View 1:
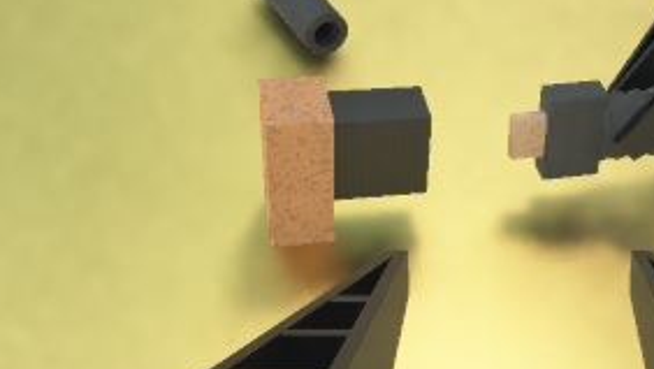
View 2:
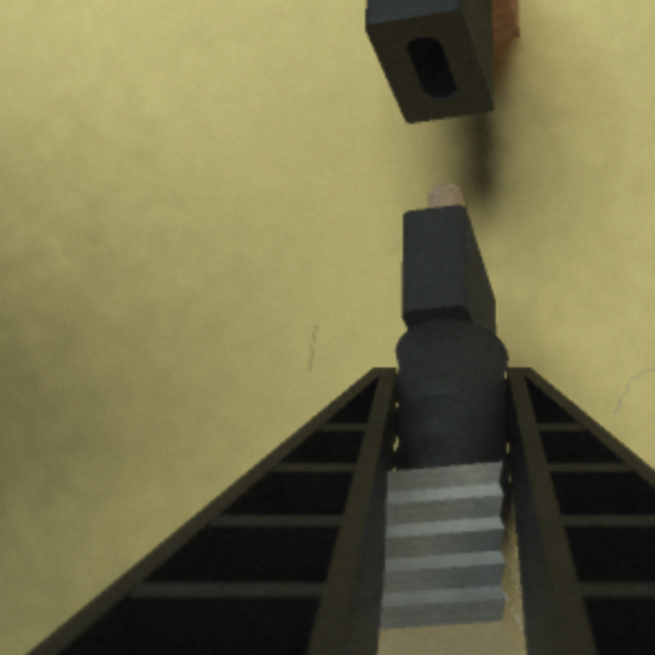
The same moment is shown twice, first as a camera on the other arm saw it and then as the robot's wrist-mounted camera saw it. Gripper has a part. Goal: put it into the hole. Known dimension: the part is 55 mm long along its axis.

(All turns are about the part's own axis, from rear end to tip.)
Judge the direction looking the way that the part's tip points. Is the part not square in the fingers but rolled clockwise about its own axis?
no
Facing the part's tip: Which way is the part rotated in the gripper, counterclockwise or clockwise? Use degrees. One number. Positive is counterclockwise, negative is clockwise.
-11.3
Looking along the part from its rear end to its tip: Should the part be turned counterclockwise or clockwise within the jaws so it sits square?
clockwise
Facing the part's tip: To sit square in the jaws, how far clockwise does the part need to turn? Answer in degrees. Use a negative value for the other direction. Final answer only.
-11.3
